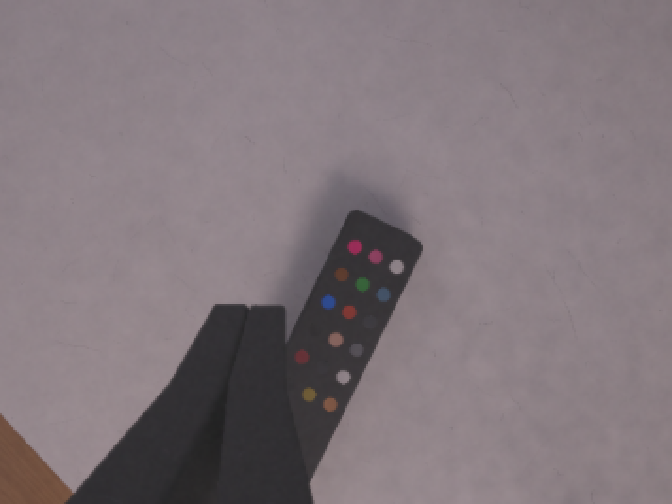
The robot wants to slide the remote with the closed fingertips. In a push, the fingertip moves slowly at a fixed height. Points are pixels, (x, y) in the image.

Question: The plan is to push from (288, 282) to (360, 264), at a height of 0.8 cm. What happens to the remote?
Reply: It slides, and turns clockwise by about 20° (seen from above).
